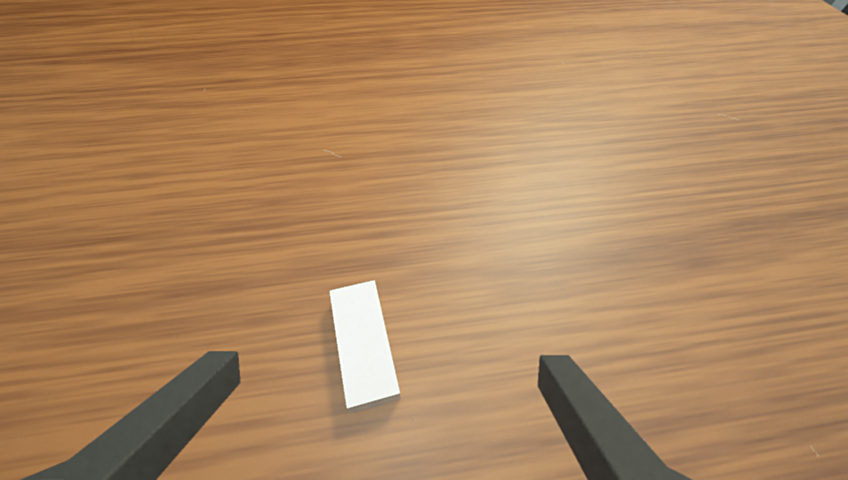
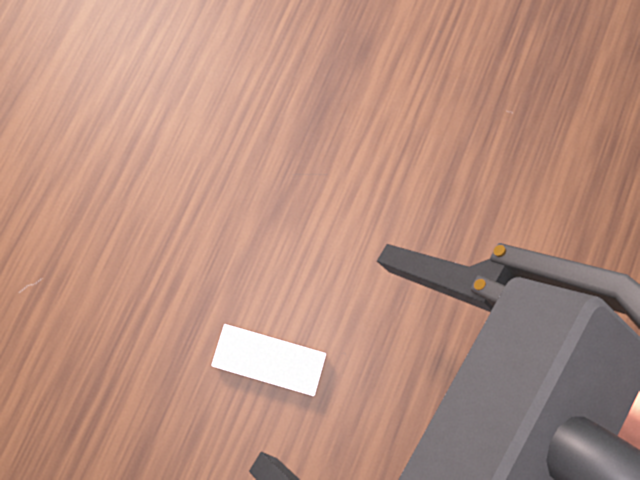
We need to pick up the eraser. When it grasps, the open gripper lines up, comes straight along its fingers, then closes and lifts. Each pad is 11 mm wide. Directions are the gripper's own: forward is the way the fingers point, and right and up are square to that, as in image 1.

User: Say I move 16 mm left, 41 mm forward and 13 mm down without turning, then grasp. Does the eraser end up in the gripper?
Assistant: Yes.
